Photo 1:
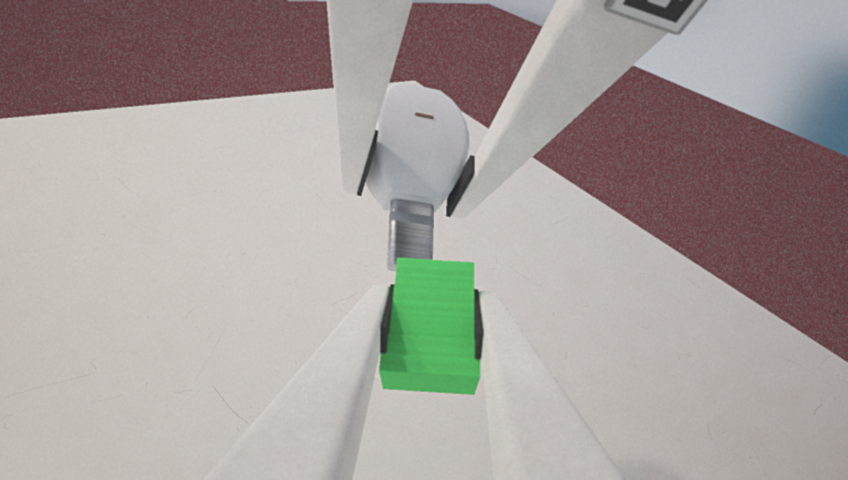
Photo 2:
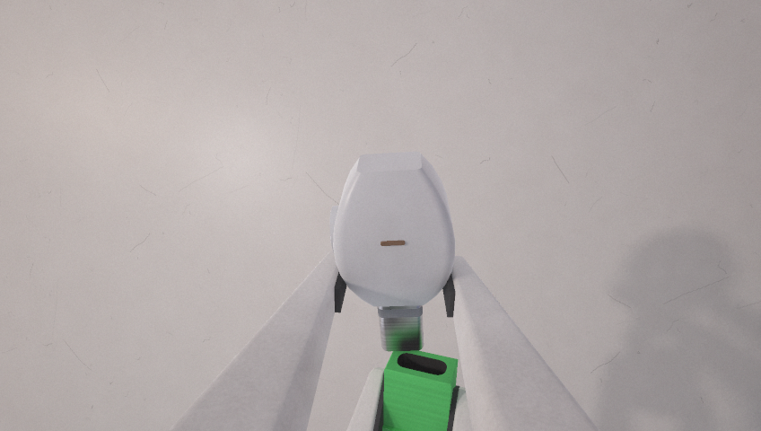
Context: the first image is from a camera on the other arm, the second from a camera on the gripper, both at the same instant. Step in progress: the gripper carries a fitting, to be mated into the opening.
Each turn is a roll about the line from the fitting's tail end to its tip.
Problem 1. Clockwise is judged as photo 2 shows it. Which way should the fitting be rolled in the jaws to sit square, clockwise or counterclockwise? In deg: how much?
Clockwise, 0.4 deg
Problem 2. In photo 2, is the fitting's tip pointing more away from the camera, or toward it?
Away
